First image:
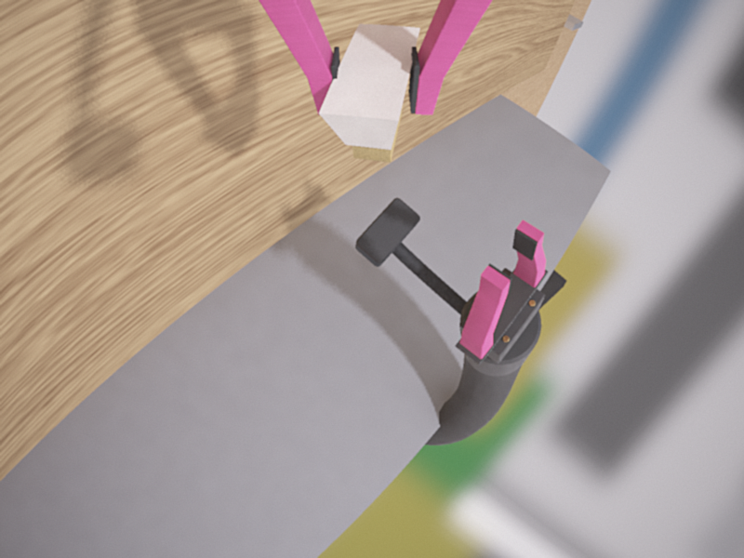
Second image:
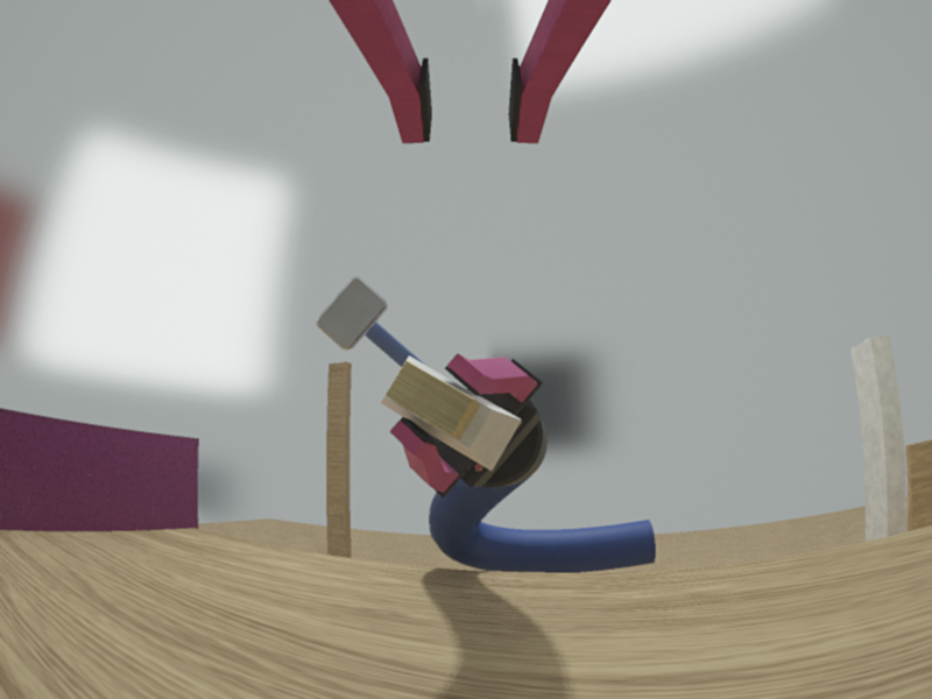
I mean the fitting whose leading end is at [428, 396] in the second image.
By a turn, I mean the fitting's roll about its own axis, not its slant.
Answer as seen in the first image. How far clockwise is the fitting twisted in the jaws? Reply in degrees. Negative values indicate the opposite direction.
+10.8
